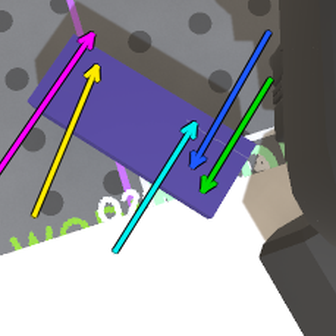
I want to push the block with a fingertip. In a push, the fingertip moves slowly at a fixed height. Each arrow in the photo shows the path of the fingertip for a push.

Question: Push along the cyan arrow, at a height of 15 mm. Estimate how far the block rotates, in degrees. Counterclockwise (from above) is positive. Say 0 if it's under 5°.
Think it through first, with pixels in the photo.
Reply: The push goes from [115, 250] to [194, 124].
In the photo, it goes mostly up.
The center of mass is at [142, 128].
The push's line passes right of the center of mass.
Pushing up, right of the center of mass, turns it counterclockwise.
Answer: 51
